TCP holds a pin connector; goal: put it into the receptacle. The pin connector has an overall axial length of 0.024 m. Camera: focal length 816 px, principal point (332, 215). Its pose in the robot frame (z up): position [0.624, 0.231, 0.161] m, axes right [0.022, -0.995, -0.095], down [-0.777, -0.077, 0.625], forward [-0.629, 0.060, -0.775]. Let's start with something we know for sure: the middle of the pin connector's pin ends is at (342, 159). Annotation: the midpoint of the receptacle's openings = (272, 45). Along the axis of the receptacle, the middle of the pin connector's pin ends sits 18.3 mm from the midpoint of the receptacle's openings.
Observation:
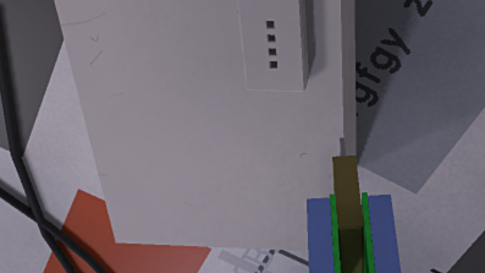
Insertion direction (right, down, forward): [0.10, -0.63, 0.77]
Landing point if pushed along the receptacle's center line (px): (351, 100)
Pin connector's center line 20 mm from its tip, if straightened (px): (330, 239)
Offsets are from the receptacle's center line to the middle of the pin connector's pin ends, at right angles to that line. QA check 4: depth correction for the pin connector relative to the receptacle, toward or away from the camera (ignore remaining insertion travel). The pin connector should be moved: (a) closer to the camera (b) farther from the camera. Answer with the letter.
a
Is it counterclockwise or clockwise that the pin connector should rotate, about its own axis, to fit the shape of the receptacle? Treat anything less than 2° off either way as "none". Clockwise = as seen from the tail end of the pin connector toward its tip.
none
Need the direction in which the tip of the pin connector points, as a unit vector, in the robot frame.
[-0.01, 0.14, -0.99]
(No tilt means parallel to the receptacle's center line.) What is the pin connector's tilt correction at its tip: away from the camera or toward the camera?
The tip needs 2° toward the camera.
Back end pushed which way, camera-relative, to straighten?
Away from the camera.
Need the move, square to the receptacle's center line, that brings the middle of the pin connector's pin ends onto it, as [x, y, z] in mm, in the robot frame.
[10.0, 14.1, 0.0]
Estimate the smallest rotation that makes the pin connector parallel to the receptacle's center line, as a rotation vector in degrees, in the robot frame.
[-8, 0, 0]
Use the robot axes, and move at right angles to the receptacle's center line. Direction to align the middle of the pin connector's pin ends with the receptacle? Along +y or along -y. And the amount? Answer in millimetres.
+y, 14 mm
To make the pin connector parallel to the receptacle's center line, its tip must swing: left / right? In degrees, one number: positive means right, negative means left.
8
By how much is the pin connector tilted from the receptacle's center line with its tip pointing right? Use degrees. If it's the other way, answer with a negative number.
-8
